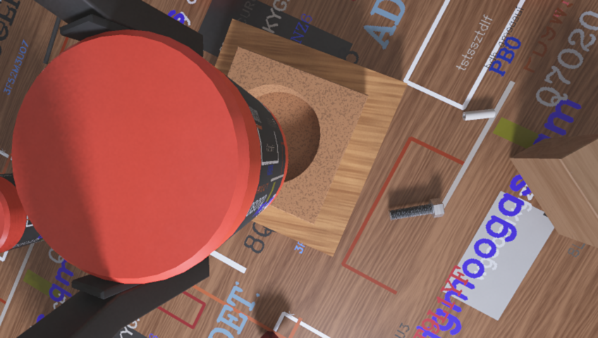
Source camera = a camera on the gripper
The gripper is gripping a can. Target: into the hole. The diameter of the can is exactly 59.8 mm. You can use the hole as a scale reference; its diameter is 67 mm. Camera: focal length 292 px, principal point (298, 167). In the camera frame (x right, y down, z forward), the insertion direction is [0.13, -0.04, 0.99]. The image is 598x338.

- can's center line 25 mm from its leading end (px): (197, 157)
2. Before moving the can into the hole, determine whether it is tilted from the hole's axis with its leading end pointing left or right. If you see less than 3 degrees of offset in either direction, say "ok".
ok
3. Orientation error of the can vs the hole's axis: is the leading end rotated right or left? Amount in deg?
left, 1 degree
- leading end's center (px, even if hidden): (222, 157)
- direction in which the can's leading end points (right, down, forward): [0.11, -0.04, 0.99]
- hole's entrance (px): (270, 134)
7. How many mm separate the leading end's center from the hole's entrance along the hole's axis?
Can't tell exactly from nearly end-on: roughly 56 to 77 mm. A look from the side would settle it.
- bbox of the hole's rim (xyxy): [222, 84, 320, 184]
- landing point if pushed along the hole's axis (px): (261, 156)
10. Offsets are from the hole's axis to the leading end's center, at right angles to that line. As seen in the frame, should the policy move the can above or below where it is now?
Above
